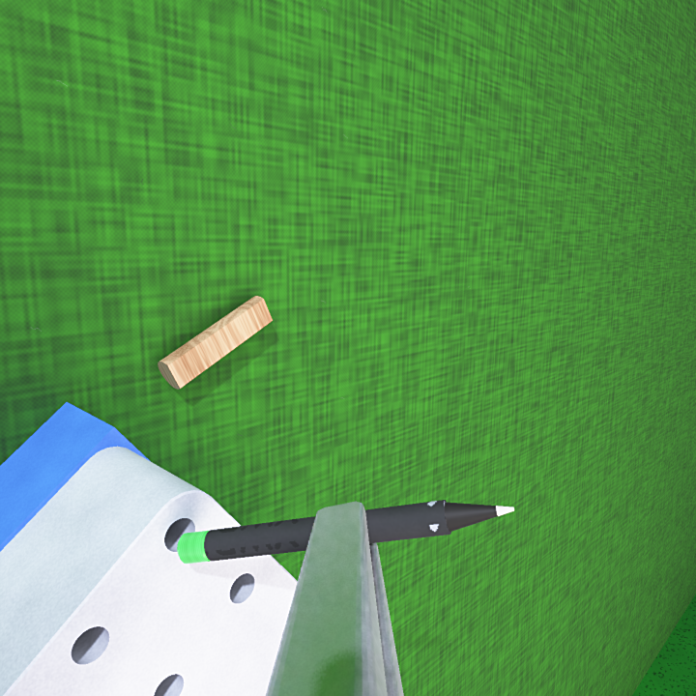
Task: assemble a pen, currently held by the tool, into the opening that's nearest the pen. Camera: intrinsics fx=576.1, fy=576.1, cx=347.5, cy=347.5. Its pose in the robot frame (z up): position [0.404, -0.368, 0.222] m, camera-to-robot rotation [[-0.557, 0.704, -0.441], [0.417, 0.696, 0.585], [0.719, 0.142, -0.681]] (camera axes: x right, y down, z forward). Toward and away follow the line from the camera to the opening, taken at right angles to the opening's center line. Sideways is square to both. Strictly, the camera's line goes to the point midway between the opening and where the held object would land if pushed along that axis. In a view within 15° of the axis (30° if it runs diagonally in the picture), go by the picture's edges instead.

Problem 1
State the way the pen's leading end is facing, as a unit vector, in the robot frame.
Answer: [0.55, -0.10, -0.83]
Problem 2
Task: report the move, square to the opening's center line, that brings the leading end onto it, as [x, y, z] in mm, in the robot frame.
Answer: [-2.4, -1.2, 0.0]
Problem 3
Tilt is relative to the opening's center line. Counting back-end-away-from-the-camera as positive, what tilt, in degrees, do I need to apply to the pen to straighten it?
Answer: -9.2 degrees
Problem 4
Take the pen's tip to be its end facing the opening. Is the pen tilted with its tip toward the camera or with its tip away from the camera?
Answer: It's tilted 9.2° with its tip toward the camera.
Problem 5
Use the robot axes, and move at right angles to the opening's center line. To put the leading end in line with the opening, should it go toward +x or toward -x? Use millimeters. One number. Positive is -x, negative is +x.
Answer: 2
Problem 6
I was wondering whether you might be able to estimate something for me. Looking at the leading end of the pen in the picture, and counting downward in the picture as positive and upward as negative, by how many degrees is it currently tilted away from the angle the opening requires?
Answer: +32.6°
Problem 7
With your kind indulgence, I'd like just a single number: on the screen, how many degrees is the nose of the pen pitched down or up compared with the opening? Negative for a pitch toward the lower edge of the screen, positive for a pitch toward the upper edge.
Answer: -32.6°
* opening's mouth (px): (180, 534)
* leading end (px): (183, 548)
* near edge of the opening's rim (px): (169, 526)
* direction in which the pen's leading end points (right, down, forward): [-0.94, 0.20, 0.27]
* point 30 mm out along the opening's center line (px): (241, 577)
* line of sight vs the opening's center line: 39.3 degrees
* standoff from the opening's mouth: 4 mm
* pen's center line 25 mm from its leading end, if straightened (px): (234, 585)
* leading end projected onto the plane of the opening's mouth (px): (177, 544)
